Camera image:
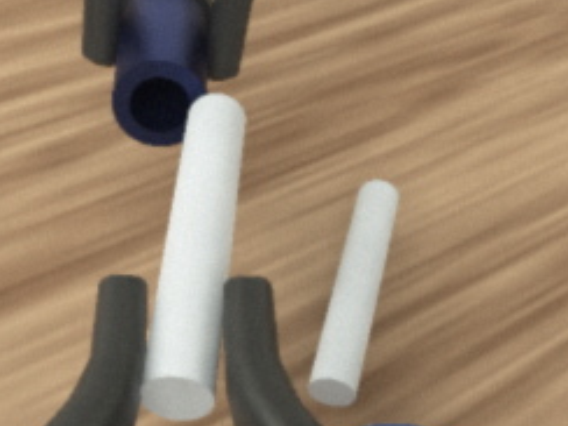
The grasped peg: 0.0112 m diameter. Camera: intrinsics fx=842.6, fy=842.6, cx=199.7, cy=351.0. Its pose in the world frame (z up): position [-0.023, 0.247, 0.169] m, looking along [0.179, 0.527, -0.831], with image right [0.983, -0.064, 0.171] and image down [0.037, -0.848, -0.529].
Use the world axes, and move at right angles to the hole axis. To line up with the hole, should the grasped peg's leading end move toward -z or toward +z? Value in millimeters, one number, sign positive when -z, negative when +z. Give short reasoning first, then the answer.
Move to the right ≈ -11.2 mm, along [0.99, -0.06, 0.16]
Move away from the viewer ≈ -1.7 mm, along [0.14, -0.20, -0.97]
z: -11.2 × 0.16 + -1.7 × -0.97 = -0.1 mm
Final answer: 0.1
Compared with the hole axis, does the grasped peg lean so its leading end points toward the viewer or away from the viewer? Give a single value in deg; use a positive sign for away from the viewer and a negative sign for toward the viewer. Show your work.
If it were straight, the grasped peg would be seen about 31° from end-on
It's seen about 36° from end-on
Its back end leans 36 - 31 = 5° away from the viewer, so its leading end points toward the viewer
Final answer: -5
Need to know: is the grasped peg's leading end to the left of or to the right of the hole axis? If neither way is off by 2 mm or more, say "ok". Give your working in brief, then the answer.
Leading end at (217, 118), hole at (159, 105)
Gap along the axis ≈ 1.8 mm
Pushed straight in, it lands at (216, 113)
Its miss has a component of 57.2 px to the right
Scale that way ≈ 5.08 px/mm
Offset = 57.2 / 5.08 = 11.3 mm
Final answer: right
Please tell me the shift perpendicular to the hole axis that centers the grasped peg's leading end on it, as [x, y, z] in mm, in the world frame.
[-11.3, 1.0, -0.1]
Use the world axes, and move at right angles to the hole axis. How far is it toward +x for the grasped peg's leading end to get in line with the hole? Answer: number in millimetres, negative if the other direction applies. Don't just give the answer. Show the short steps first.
Move to the right ≈ -11.2 mm, along [0.99, -0.06, 0.16]
Move away from the viewer ≈ -1.7 mm, along [0.14, -0.20, -0.97]
x: -11.2 × 0.99 + -1.7 × 0.14 = -11.3 mm
Final answer: -11.3
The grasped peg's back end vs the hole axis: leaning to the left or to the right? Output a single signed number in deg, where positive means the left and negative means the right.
6
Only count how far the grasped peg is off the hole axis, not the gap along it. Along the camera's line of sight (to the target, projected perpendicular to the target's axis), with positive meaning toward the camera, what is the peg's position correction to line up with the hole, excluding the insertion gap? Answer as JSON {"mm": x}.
{"mm": 1.7}
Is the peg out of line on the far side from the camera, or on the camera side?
On the far side from the camera, 1.7 mm.
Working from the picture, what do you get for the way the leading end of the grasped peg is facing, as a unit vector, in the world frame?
[0.18, 0.98, -0.08]
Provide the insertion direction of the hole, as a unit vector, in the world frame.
[0.09, 0.98, -0.19]
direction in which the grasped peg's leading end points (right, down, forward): [0.10, -0.78, 0.62]
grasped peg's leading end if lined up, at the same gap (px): (159, 110)
